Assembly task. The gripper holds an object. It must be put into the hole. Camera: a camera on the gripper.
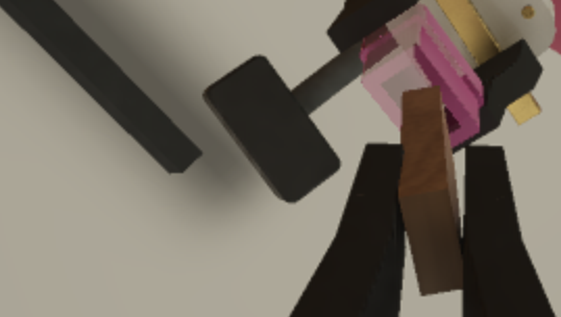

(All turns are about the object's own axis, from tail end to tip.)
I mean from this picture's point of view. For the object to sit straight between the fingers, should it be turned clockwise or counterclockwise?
clockwise

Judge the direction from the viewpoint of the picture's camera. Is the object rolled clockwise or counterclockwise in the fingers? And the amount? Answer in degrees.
counterclockwise, 11°

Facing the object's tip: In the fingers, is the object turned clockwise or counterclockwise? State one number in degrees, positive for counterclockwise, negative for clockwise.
-11

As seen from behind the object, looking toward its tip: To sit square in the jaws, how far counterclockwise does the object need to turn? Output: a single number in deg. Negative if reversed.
-11
